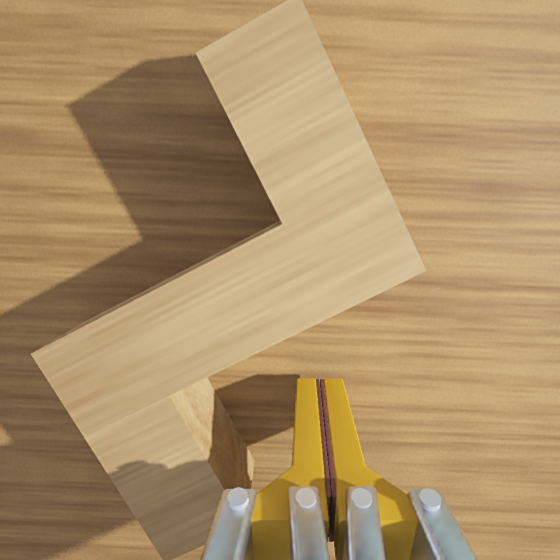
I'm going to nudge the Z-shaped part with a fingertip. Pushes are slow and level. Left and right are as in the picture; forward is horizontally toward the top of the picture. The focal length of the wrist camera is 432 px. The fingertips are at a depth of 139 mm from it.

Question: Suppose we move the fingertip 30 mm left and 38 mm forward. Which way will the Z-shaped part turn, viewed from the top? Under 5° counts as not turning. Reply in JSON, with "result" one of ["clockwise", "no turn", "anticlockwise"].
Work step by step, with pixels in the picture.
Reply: The push goes from (318, 400) to (222, 282).
In the picture, it goes mostly up.
The center of mass is at (231, 299). Projected to the push's height, it's at (234, 293).
The push's line passes through the center of mass.
Pushing up, through the center of mass, slides it with almost no turn.
Answer: {"result": "no turn"}
